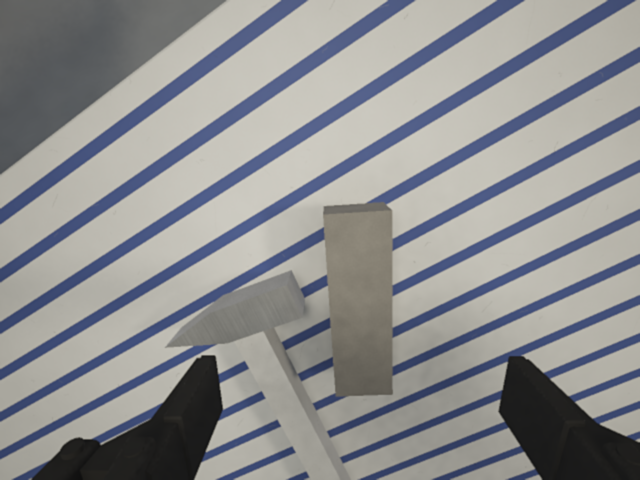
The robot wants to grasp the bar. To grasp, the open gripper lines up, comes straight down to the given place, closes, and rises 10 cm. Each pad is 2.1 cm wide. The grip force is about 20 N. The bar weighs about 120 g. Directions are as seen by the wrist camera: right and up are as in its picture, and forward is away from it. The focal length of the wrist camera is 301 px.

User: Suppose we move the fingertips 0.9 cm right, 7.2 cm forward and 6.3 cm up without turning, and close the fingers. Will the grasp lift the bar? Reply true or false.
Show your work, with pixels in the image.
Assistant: Open fingertips: (275, 221) and (444, 219)
Their height above the table: 1.6 cm
Way in: clear.
The fingers overlap it by 1.1 cm from their tips.
Width at the pads: 3.8 cm
Once gripped, the pads press on it head-on.
Weight: about 120 g
Center of mass: (358, 302), 5.6 cm horizontally from the middle of where it's gripped
The pads can hold that.
Answer: true
